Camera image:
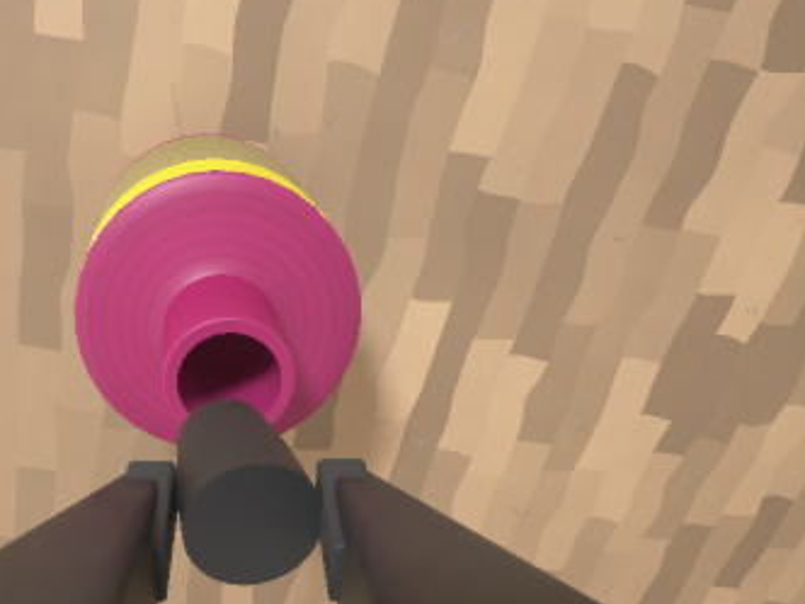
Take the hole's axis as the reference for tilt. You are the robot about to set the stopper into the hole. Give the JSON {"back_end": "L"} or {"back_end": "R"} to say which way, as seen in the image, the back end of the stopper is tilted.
{"back_end": "R"}
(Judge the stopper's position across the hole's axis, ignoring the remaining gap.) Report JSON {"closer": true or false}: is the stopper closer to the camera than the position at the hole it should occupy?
{"closer": false}
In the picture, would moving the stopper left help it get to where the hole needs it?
No
